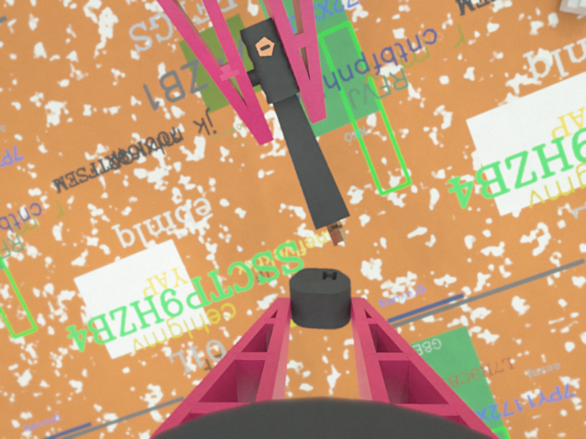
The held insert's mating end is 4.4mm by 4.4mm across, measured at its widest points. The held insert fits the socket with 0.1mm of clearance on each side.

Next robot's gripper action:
Swing the held insert's tail end 18° to the right, pivoting on its tip. Roll it 17° clockwise, as seen from its tail end. Move the held insert 3.4 mm to the left and 0.5 mm further from the camera. Then guide it straight in.
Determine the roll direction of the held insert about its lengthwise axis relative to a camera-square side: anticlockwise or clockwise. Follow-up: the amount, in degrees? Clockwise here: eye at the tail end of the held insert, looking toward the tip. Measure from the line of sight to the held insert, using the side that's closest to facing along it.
Hard to tell from this view: somewhere between 15° clockwise and 16° anticlockwise. A closer look or another angle would help.
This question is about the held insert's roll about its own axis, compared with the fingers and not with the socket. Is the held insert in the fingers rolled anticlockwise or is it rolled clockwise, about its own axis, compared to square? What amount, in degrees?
Can't tell exactly from this view: somewhere between 20° clockwise and 12° anticlockwise. A closer look or another angle would help.
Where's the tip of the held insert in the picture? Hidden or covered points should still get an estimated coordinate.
[339, 241]
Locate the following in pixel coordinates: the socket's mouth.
[329, 275]
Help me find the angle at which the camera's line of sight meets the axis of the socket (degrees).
58
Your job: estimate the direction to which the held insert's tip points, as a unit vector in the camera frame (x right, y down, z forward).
[0.36, 0.85, 0.37]
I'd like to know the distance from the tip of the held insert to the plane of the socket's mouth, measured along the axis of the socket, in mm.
12.5
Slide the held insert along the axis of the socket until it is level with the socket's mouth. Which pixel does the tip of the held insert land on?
[340, 276]
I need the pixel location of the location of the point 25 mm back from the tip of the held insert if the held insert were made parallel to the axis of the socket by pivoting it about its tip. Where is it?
[338, 161]
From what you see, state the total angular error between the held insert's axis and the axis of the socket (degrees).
18
